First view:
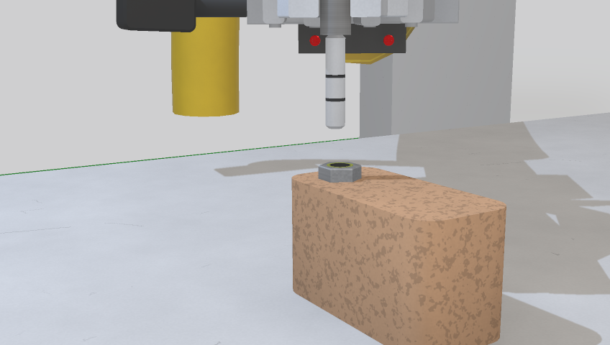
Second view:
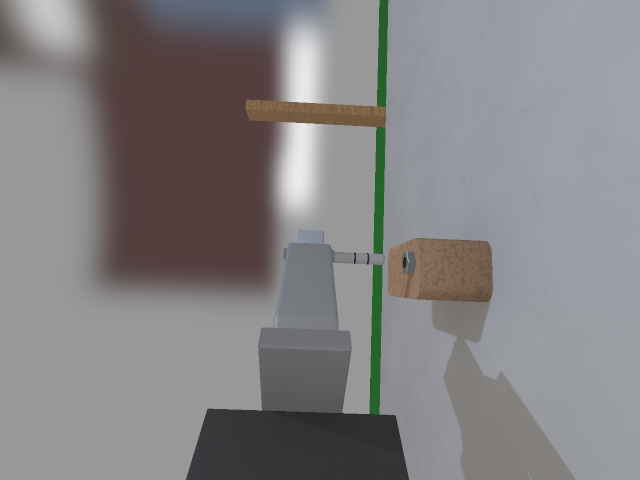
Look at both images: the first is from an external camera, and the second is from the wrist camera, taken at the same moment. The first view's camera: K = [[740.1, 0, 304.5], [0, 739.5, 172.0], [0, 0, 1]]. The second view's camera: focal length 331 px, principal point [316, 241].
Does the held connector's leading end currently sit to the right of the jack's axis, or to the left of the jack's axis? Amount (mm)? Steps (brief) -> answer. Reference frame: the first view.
Tip at [335, 128], jack at [339, 165]
Gap along the axis ≈ 12.3 mm
Pushed straight in, it lands at [335, 164]
Its miss has a component of 4.7 px left
Scale that way ≈ 3.03 px/mm
Offset = 4.7 / 3.03 = 1.6 mm
Answer: 1.6 mm left
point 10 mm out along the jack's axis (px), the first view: [340, 135]
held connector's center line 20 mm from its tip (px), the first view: [335, 66]
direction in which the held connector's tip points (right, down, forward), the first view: [0.01, 0.98, 0.20]
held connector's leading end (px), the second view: [383, 259]
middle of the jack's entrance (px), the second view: [404, 262]
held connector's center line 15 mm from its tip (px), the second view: [357, 258]
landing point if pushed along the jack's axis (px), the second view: [405, 260]
